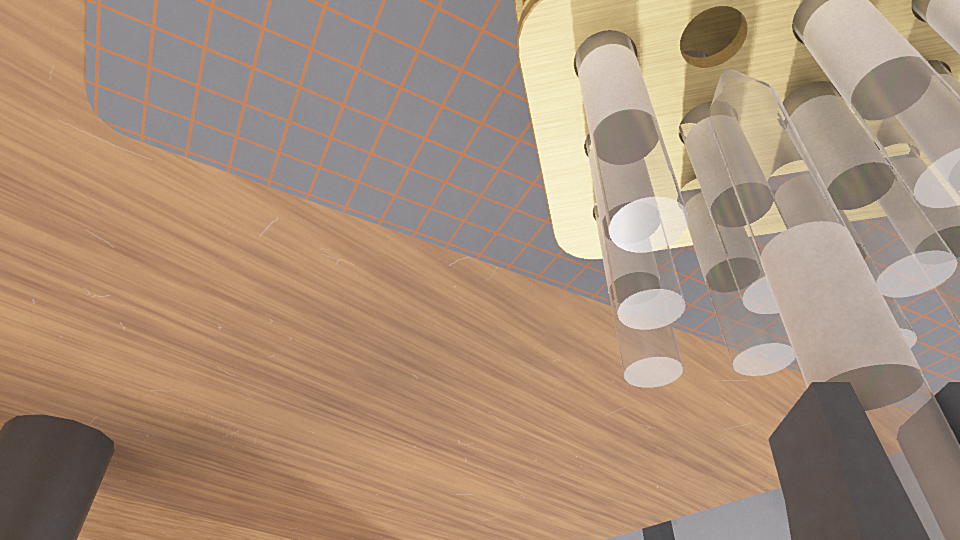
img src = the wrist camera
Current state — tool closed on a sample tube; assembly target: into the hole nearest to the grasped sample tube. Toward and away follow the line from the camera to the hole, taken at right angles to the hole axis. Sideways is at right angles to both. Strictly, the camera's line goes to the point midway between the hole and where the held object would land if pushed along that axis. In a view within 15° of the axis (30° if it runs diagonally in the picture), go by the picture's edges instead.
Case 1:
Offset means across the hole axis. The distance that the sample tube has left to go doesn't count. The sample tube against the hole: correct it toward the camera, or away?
toward the camera

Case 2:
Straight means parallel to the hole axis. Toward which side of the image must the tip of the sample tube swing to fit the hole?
Left

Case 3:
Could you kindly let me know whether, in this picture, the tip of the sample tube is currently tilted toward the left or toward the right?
The tip is tilted toward the right.
